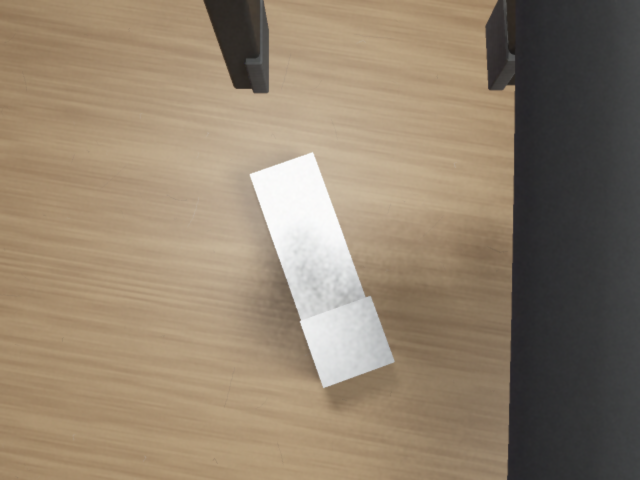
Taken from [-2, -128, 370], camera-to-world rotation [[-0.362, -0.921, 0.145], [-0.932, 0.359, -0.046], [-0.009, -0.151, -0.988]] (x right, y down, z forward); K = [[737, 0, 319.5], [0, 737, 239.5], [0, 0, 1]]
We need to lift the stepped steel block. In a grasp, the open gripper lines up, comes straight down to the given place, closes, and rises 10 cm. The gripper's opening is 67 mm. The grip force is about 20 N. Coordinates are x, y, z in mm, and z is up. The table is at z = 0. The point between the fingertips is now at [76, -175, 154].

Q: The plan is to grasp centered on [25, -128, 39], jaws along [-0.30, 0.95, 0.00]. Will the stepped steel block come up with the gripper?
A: No.
